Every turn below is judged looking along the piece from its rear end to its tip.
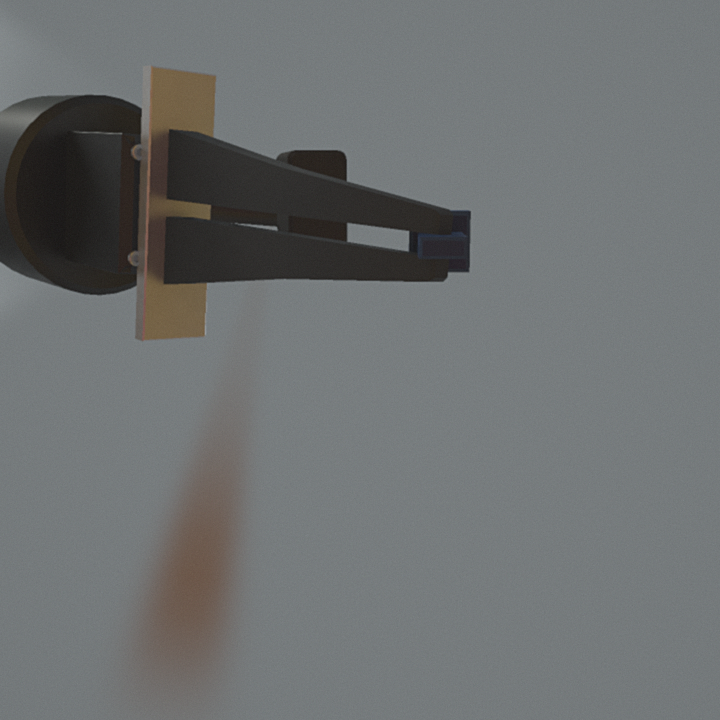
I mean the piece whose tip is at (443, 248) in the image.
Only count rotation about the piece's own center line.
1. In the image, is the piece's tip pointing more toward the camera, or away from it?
Toward
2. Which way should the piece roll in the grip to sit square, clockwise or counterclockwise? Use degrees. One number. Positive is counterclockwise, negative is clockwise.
+4
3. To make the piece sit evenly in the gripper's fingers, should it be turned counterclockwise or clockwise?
Counterclockwise
